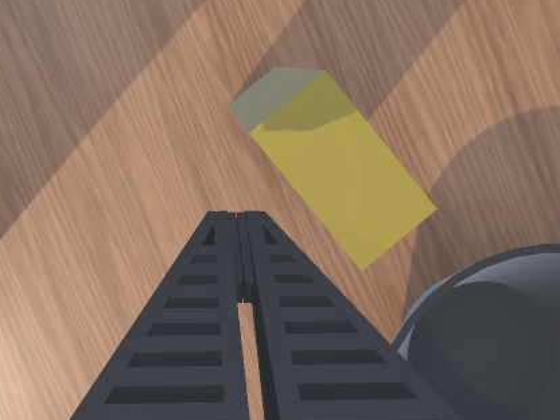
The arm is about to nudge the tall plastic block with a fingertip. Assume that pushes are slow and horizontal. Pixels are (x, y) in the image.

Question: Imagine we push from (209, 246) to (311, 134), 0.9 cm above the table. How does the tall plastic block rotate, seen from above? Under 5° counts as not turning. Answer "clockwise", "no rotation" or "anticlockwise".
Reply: anticlockwise
